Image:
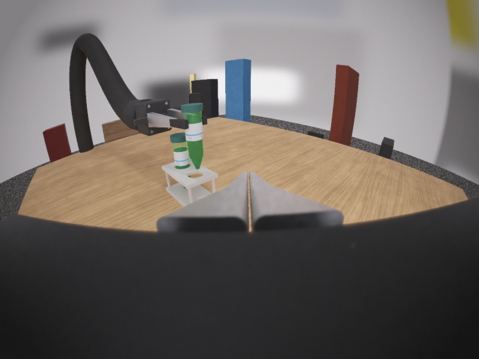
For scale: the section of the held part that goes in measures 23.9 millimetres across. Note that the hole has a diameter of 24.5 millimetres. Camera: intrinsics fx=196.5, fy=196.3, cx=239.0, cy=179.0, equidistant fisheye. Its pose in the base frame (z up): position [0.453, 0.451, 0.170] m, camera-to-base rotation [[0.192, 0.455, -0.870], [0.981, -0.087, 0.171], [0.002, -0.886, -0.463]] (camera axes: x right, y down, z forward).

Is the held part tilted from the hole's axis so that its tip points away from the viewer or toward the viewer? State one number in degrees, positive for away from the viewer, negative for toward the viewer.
1
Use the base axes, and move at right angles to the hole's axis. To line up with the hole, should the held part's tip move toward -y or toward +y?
-y
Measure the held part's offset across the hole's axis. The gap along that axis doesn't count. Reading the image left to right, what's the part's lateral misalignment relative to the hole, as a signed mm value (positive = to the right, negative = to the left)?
+4.1 mm
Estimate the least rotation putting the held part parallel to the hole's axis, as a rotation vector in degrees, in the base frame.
[-1, -1, 0]
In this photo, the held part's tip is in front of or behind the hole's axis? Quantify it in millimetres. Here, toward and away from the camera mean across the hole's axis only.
Hard to tell from this view: somewhere between 10.0 mm in front and 4.0 mm behind. A closer look or another angle would help.
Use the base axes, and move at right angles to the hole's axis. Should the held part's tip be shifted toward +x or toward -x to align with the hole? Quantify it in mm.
Hard to tell from this view: somewhere between 3.0 mm -x and 11.0 mm +x. A closer look or another angle would help.
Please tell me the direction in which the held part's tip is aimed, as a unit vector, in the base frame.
[-0.01, 0.02, -1.00]
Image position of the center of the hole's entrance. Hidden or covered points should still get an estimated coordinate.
(195, 173)
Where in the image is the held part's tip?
(197, 168)
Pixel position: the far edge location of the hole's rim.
(195, 170)
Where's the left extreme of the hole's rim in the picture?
(187, 174)
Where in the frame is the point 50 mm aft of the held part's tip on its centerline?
(194, 135)
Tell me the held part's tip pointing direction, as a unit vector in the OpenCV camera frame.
[0.01, 0.88, 0.48]
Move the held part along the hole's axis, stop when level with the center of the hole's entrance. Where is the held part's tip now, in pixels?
(198, 173)
